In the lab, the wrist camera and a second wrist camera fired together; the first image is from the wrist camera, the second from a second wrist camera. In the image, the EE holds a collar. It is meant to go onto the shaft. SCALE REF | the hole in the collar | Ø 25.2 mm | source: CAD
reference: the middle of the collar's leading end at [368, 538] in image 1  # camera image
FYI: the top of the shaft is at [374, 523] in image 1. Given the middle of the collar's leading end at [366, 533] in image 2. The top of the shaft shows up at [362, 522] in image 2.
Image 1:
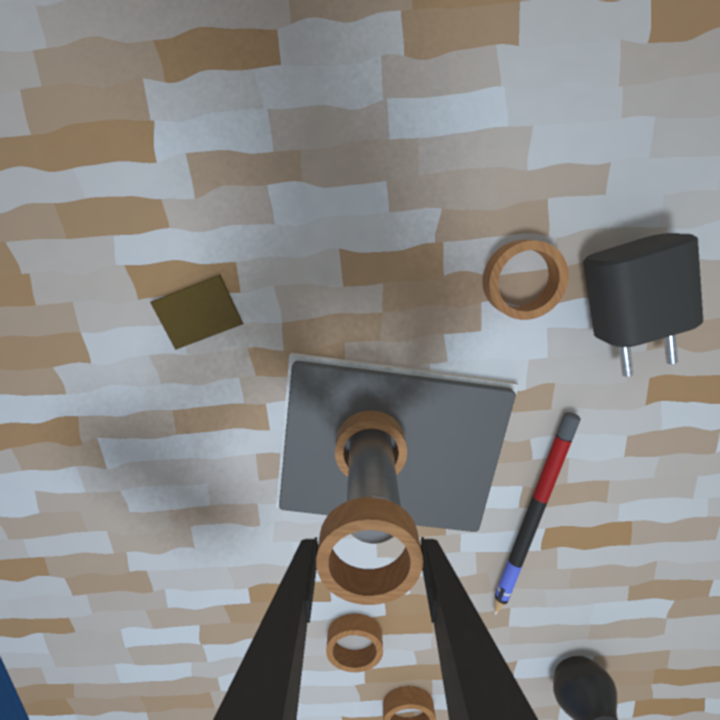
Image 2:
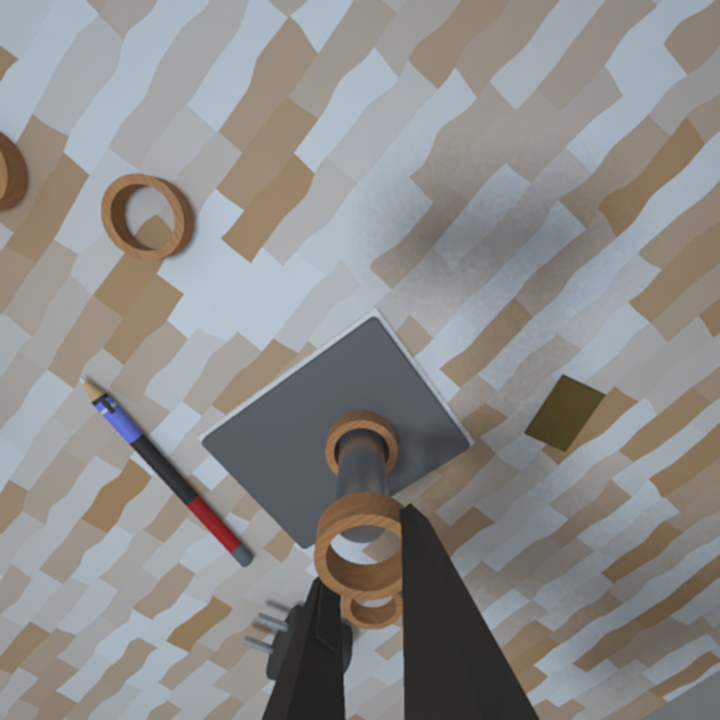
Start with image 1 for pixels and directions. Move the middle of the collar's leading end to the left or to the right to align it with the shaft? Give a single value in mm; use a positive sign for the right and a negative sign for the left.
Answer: 2.1
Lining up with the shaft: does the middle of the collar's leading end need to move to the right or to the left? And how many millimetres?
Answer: right, 2.1 mm
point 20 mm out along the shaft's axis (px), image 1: [376, 568]
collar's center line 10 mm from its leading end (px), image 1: [369, 561]
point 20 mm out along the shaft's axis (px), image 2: [362, 568]
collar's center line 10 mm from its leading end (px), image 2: [367, 556]
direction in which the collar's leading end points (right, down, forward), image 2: [0.00, -0.31, 0.95]
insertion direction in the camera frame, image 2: [0.00, -0.31, 0.95]
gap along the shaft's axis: 7.1 mm
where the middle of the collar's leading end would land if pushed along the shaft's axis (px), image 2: [366, 519]
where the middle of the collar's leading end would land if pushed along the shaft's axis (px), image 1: [368, 523]
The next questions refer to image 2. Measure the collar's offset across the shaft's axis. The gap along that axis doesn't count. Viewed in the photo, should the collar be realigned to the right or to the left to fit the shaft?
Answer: Left
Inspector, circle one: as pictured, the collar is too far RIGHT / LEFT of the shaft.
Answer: Right
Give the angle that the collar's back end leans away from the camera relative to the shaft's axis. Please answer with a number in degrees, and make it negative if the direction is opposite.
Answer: 0
